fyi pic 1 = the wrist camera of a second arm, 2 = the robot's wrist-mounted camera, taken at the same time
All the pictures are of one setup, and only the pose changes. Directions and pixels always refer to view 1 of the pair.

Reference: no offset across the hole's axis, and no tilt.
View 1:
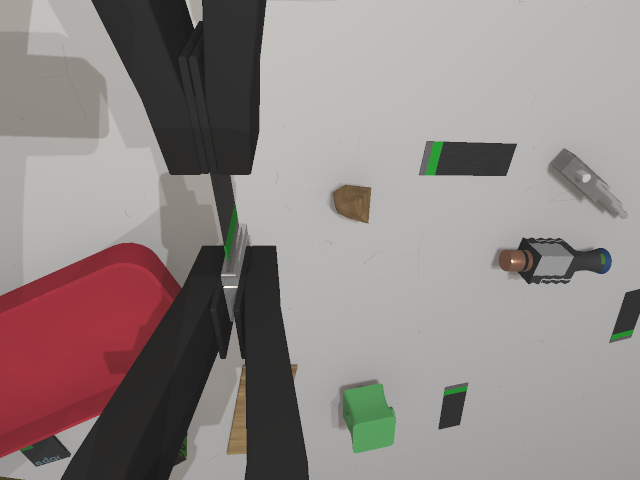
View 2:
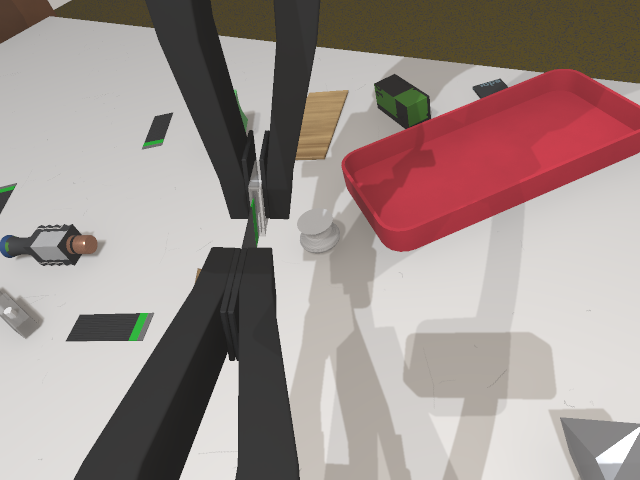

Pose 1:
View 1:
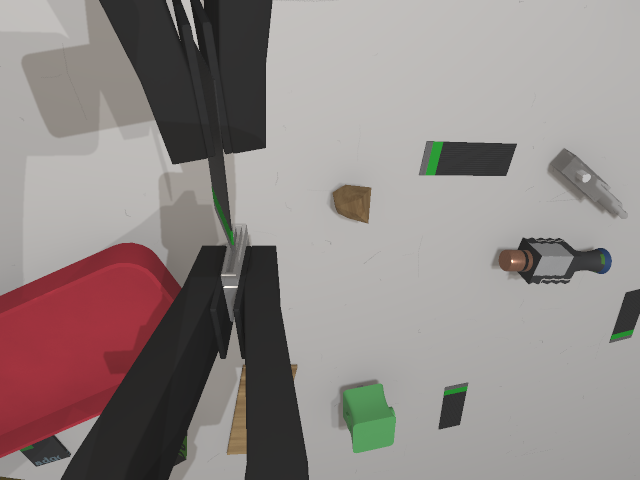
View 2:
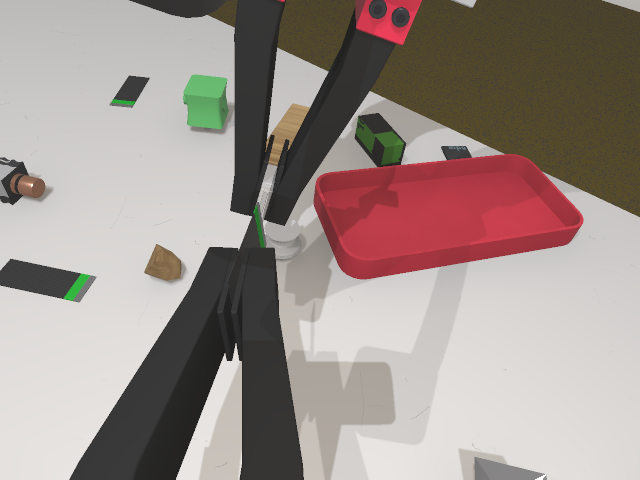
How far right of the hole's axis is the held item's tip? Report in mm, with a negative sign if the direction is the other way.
-2.0

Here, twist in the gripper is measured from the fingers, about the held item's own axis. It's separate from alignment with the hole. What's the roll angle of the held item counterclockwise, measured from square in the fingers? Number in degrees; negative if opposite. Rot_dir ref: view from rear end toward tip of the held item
5
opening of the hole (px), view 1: (234, 247)

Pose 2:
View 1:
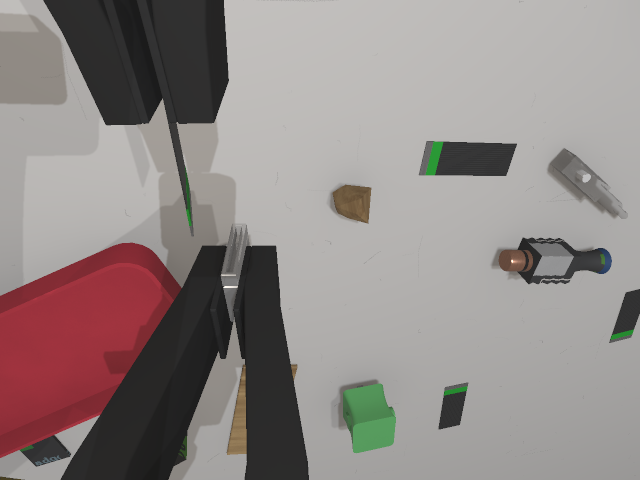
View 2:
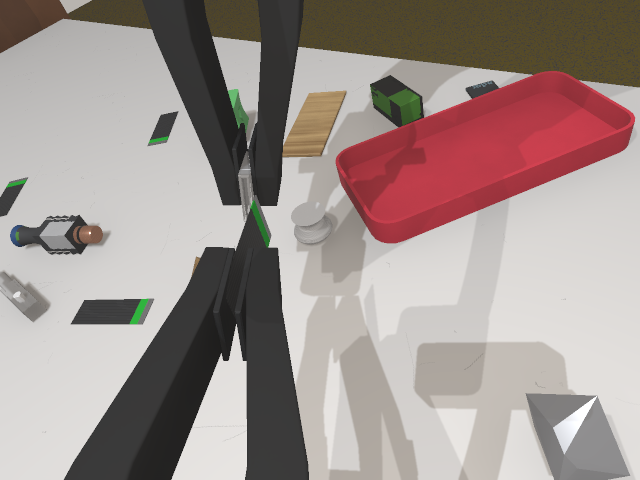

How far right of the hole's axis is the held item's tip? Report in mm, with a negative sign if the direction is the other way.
-10.8

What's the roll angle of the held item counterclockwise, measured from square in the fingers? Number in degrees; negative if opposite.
14
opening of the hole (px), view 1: (234, 247)

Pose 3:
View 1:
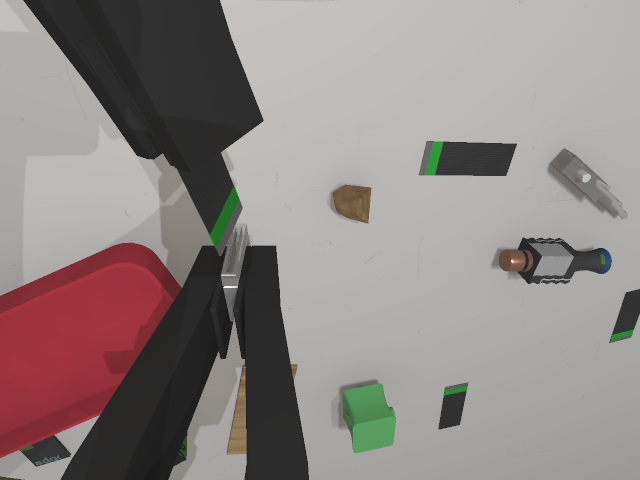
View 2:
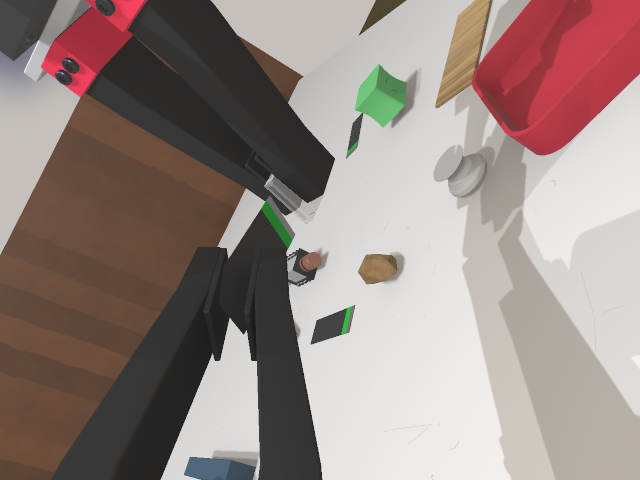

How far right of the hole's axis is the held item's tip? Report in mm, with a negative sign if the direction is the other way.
0.1

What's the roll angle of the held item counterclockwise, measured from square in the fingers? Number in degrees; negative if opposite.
29
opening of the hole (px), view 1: (234, 247)

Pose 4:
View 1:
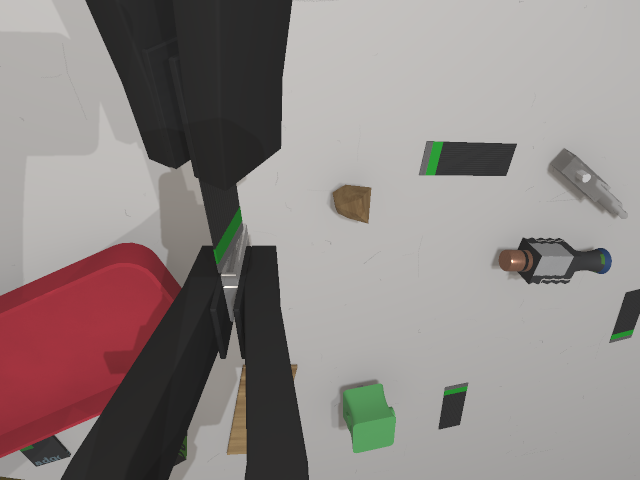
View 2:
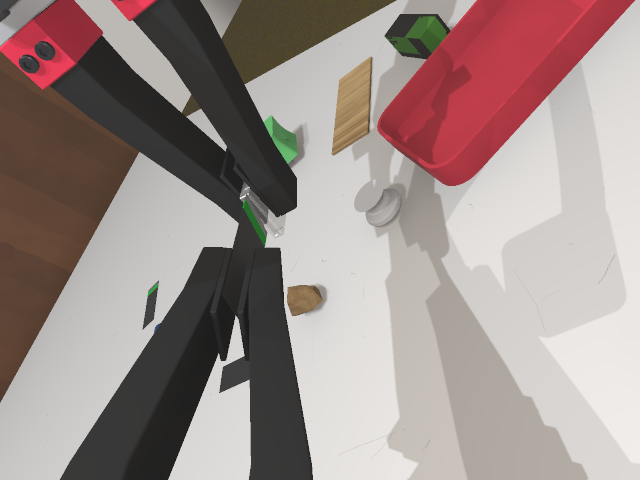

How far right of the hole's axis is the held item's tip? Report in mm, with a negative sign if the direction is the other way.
-1.0

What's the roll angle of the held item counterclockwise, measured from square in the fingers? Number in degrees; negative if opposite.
19
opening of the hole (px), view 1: (234, 247)

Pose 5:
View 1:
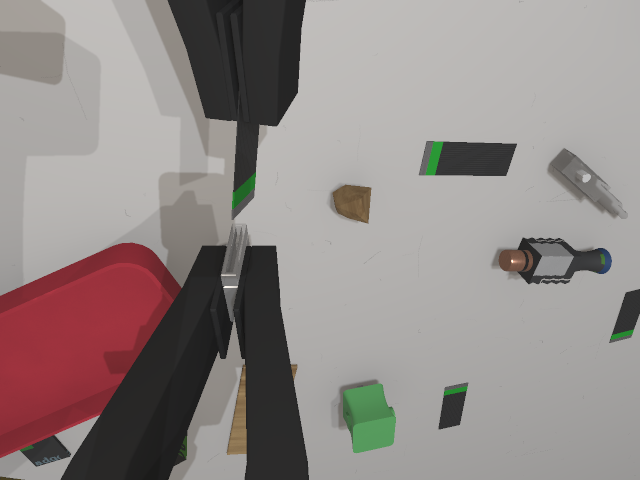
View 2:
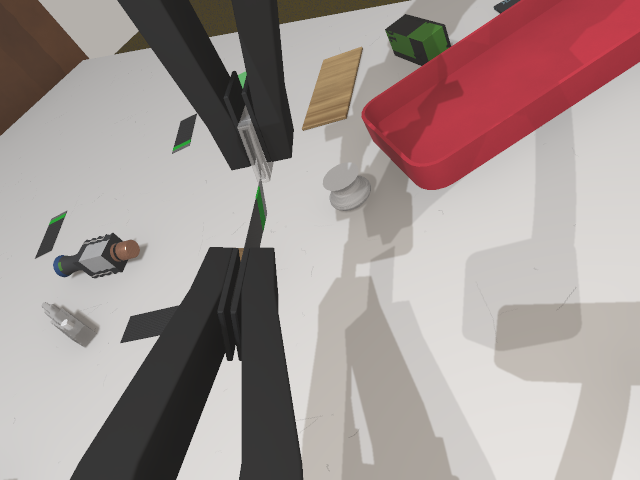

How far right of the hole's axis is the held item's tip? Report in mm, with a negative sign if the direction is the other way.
5.2

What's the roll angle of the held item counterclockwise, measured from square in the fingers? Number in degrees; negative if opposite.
1
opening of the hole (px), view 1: (234, 247)
